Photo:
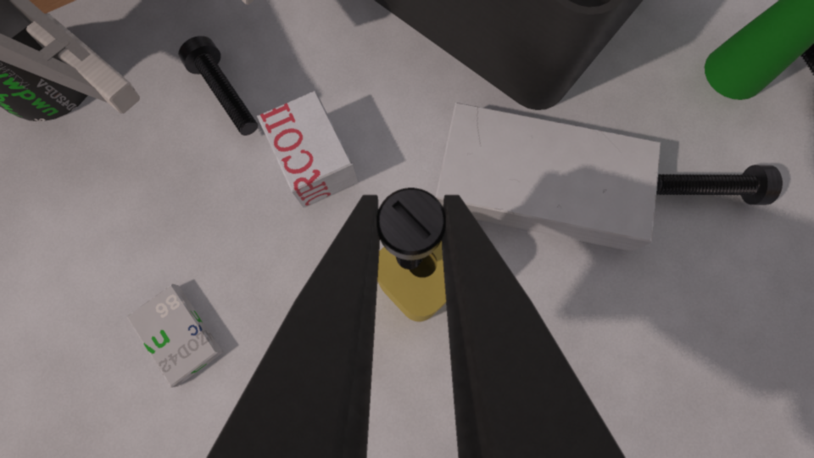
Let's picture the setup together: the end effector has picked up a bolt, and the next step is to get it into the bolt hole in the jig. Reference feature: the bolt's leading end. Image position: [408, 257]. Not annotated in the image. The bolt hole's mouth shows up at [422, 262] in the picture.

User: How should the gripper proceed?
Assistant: Shift the bolt 4 mm to the right and 1 mm toward the bottom of the picture. Then slide it straight in.
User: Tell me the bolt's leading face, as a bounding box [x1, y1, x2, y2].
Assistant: [396, 244, 421, 269]
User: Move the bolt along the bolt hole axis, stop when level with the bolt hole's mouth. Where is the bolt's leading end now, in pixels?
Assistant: [408, 261]
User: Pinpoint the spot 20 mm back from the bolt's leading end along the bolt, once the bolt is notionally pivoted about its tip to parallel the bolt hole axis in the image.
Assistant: [409, 242]
